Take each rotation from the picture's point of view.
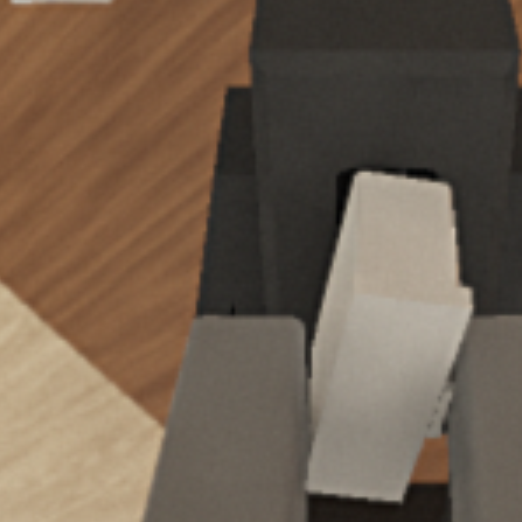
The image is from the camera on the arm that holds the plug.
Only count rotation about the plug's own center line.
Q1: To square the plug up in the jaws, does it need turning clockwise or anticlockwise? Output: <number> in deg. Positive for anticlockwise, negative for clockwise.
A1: 11
